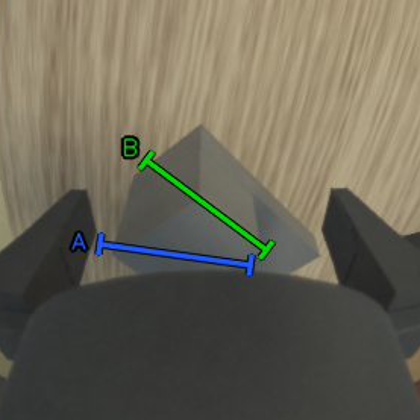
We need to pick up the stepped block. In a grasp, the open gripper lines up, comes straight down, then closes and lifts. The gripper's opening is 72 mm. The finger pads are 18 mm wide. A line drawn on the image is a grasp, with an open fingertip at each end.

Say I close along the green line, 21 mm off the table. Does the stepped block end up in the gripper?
Yes
